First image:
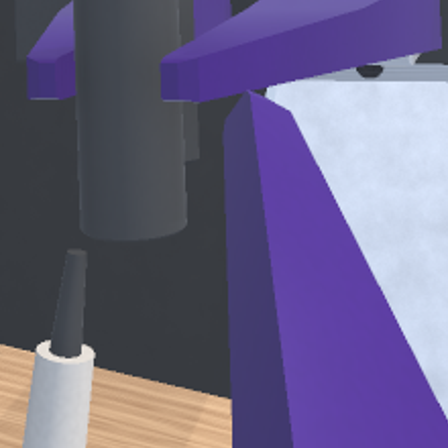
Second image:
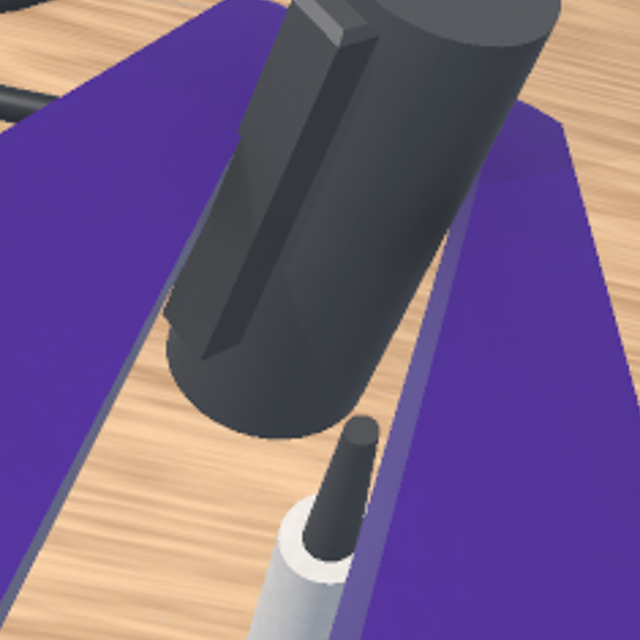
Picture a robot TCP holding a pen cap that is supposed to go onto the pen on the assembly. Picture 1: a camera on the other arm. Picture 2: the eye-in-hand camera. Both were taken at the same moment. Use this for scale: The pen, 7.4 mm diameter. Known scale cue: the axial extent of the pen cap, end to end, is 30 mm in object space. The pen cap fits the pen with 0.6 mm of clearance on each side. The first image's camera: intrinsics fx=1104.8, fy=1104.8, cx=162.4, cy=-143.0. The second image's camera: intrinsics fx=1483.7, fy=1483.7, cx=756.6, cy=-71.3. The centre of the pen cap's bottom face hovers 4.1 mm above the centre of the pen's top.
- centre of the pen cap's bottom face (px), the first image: (133, 227)
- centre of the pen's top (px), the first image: (77, 252)
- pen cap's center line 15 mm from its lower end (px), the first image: (128, 91)
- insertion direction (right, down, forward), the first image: [-0.12, 0.99, -0.06]
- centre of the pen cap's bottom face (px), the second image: (268, 358)
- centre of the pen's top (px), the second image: (362, 429)
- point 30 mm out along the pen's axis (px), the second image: (468, 61)
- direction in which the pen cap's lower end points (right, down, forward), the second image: [-0.45, 0.78, 0.44]
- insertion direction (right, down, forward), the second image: [-0.32, 0.80, 0.51]
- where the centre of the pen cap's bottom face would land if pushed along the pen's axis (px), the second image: (258, 401)
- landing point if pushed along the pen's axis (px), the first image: (129, 264)

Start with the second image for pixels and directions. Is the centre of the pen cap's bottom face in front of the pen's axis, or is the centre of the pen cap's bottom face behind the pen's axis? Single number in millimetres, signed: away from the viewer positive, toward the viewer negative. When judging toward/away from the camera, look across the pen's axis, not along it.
+0.7

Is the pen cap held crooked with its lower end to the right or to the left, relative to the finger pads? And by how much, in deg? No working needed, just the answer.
0.0 deg

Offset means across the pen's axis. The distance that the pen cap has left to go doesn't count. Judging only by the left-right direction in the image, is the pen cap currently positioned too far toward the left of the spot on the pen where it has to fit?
Yes

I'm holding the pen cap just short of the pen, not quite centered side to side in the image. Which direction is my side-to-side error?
Leftward.

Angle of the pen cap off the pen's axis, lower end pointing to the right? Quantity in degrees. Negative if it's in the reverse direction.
-8.4

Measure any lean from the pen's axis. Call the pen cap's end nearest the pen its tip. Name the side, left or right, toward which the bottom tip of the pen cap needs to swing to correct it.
right

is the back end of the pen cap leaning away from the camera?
yes

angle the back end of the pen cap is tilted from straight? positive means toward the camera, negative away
-2.6°

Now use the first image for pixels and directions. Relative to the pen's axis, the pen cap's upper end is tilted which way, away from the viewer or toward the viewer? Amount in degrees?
toward, 0.4 deg
